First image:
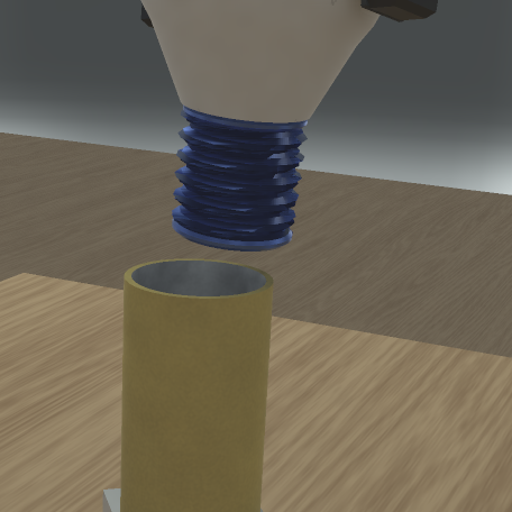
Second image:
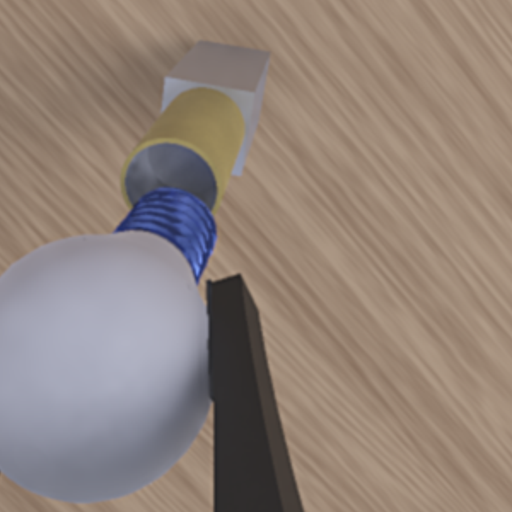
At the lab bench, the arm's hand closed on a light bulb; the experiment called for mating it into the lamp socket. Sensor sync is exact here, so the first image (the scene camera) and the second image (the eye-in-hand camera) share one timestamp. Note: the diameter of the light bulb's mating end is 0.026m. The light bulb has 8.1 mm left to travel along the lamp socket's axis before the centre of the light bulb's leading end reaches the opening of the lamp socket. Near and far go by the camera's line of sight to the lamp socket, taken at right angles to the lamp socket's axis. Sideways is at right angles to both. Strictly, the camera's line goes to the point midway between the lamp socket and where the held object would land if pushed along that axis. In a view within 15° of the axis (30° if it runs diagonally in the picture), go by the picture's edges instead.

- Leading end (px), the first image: (231, 233)
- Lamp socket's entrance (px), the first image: (199, 277)
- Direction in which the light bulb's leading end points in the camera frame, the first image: [-0.12, 0.92, 0.36]
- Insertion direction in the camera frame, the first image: [-0.05, 0.95, 0.31]
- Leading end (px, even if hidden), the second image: (174, 226)
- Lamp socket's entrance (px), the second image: (170, 187)
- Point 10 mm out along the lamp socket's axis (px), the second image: (162, 202)
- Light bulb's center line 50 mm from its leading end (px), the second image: (105, 339)
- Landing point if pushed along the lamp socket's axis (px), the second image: (180, 213)
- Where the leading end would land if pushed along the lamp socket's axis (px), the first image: (229, 271)
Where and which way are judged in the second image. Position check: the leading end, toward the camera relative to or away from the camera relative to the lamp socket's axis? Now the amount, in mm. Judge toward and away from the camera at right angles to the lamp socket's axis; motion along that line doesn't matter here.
Away, 6.1 mm
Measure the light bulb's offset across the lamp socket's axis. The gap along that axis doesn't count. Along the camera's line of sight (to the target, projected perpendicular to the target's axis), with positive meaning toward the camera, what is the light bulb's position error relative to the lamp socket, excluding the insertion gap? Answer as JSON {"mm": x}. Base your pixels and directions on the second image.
{"mm": -6.1}
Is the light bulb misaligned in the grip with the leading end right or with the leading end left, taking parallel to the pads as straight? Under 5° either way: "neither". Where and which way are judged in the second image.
Right
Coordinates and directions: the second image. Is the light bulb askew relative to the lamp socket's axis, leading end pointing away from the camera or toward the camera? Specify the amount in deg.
Toward, 3.8°
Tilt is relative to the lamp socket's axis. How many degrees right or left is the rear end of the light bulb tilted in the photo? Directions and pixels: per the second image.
3.2° left.
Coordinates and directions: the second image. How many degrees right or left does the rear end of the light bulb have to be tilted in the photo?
3.2° right.
